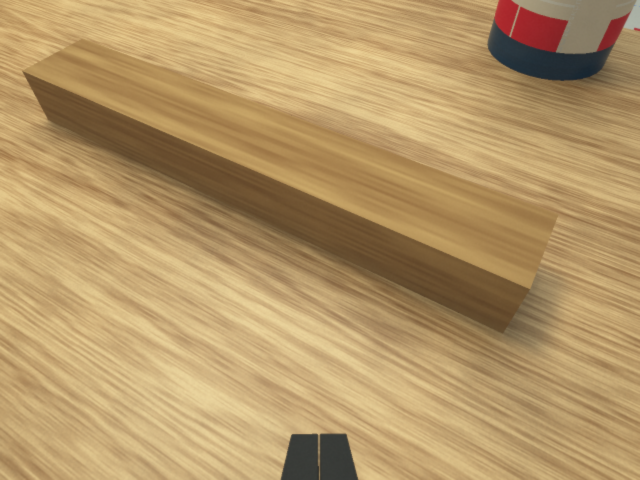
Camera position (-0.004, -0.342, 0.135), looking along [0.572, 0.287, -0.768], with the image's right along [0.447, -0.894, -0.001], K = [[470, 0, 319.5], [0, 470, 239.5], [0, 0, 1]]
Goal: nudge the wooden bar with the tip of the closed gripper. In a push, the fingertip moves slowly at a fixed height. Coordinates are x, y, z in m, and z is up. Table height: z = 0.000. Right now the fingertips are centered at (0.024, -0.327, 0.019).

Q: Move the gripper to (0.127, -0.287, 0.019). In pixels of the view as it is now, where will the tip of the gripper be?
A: (346, 150)

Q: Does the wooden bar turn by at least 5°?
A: Yes.

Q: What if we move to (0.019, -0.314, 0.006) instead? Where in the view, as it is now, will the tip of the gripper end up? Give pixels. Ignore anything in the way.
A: (263, 461)
